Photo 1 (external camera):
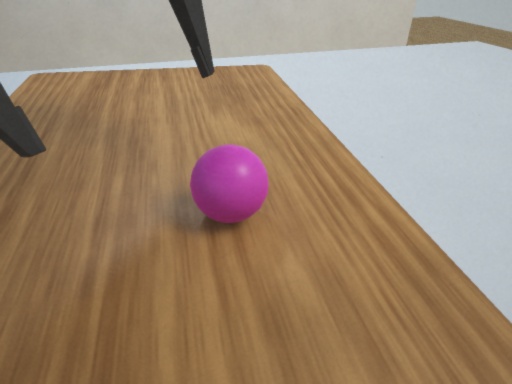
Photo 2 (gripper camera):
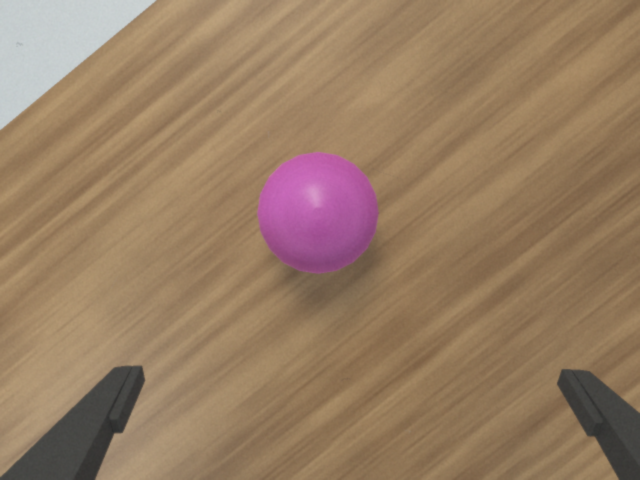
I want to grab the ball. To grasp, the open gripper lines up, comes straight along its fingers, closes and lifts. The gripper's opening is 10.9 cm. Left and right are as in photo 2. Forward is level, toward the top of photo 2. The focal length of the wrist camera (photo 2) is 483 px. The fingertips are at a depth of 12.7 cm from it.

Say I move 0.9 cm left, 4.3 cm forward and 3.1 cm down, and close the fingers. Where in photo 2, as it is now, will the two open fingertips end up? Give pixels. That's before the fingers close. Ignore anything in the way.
(148, 207) and (487, 211)

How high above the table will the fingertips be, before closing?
2.6 cm

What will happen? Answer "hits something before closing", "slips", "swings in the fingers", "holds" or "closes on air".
holds
